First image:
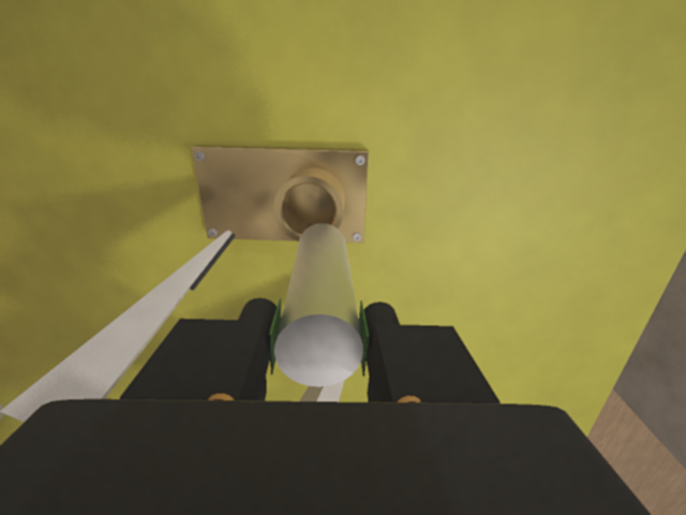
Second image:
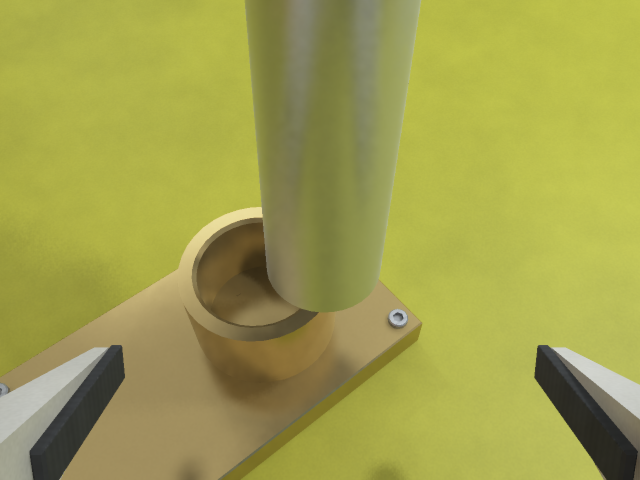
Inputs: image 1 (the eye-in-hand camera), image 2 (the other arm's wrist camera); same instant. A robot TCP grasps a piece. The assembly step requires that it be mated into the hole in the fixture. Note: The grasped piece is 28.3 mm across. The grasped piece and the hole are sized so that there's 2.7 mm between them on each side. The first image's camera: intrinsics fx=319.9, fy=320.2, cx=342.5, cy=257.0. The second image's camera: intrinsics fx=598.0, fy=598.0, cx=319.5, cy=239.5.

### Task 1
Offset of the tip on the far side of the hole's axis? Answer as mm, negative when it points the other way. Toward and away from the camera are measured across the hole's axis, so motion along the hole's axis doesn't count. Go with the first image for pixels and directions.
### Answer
14
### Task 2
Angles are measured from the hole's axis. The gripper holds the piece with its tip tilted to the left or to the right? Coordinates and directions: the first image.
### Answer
The tip is tilted to the left.
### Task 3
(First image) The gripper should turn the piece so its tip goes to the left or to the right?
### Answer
So the tip goes to the right.
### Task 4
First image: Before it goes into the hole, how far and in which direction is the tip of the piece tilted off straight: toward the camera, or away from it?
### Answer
4.8° away from the camera
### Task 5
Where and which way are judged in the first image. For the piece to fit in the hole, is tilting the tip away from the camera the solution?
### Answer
No
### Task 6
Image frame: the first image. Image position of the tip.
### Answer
(322, 246)
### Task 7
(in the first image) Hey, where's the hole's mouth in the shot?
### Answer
(308, 211)
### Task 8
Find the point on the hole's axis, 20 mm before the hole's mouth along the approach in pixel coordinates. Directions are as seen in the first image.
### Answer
(303, 222)
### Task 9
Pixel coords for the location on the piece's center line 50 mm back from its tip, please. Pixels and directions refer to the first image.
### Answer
(321, 283)
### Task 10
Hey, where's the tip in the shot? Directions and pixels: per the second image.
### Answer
(323, 265)
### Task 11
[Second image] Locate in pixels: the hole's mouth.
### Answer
(257, 269)
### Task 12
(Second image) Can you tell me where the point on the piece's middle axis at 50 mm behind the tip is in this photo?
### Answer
(329, 98)
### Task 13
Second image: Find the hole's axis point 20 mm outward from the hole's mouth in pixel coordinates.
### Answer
(249, 225)
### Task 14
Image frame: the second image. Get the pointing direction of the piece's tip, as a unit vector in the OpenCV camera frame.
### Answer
[-0.02, 0.65, 0.76]
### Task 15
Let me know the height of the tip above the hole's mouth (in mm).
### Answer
13 mm
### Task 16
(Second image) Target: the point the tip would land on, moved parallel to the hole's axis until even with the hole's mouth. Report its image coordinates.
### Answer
(323, 292)
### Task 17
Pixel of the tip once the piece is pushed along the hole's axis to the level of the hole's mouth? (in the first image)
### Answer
(324, 237)
